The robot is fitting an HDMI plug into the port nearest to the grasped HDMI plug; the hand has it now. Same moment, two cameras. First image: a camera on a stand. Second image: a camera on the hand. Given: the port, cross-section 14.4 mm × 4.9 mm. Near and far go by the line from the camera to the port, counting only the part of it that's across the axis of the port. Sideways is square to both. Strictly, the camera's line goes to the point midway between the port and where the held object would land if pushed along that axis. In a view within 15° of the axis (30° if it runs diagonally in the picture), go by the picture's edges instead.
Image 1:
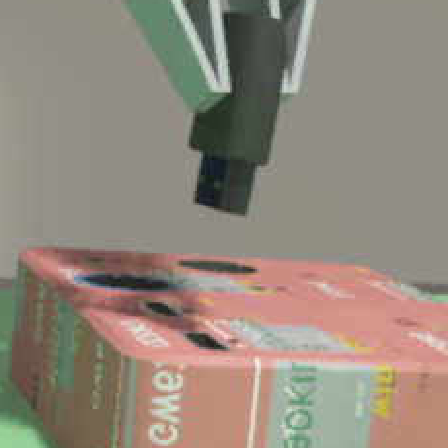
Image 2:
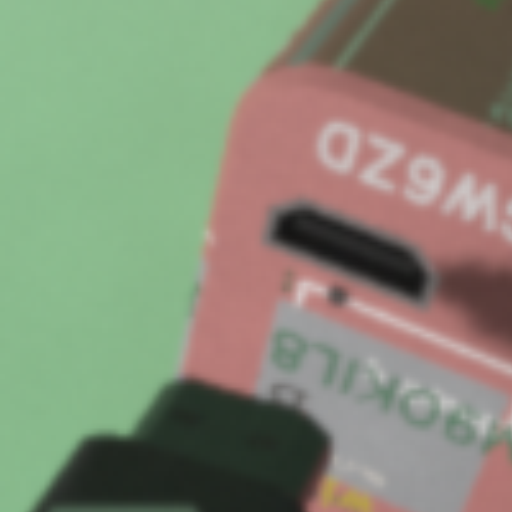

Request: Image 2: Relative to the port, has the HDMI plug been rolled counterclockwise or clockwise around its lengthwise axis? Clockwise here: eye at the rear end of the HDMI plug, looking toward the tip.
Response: Counterclockwise
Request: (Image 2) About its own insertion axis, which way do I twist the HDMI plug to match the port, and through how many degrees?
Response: Clockwise, through 10 degrees.
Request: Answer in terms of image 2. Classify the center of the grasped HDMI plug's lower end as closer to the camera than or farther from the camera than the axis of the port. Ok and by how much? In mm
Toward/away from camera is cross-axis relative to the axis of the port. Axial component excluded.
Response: 0.1 mm closer
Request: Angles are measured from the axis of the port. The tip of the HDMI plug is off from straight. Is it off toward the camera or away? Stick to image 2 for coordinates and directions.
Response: toward
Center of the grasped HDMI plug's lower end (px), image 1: (216, 208)
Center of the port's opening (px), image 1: (204, 341)
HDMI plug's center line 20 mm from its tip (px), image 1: (238, 93)
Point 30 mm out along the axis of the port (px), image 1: (221, 169)
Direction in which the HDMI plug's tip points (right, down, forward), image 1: [-0.19, 0.98, 0.10]
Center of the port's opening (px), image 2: (351, 249)
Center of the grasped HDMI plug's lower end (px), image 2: (248, 411)
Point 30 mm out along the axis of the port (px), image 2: (211, 469)
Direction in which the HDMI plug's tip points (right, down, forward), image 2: [0.46, -0.58, 0.67]
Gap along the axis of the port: 23.2 mm
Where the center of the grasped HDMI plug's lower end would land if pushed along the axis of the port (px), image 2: (352, 248)
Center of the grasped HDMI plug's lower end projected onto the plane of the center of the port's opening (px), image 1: (203, 341)
